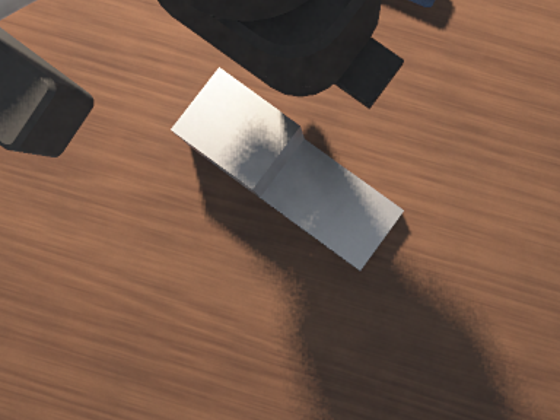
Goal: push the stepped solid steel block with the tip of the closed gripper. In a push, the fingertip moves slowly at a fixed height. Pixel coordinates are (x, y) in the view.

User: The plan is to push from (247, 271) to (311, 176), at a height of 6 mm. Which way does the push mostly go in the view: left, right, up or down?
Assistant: up

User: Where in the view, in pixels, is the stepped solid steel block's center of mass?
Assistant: (266, 155)

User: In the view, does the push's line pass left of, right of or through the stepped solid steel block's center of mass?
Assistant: Right of it

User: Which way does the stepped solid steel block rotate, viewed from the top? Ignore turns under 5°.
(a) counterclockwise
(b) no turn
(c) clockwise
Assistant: a
